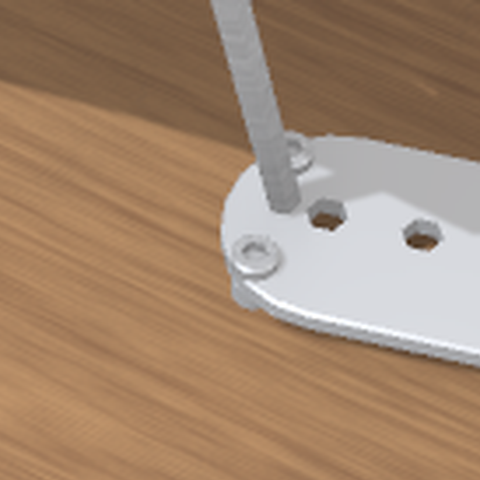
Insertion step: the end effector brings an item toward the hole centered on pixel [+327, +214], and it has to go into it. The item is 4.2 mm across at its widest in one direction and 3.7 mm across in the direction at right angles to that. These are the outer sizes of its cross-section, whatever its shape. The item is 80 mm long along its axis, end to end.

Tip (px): (284, 200)
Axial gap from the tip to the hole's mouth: 0.6 mm
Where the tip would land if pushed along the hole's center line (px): (284, 203)
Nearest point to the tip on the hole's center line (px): (327, 210)
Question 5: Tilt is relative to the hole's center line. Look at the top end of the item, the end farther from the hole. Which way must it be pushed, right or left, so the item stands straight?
Right
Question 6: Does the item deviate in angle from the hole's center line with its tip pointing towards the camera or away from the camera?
Away
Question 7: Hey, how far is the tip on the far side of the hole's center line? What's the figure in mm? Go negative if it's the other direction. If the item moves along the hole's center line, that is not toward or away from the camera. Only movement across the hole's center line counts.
1.2
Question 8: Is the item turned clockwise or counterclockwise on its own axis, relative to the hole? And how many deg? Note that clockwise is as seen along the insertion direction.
Unclear from this view: probably between 13 degrees clockwise and 16 degrees counterclockwise. I'd look again from closer, or from another side.
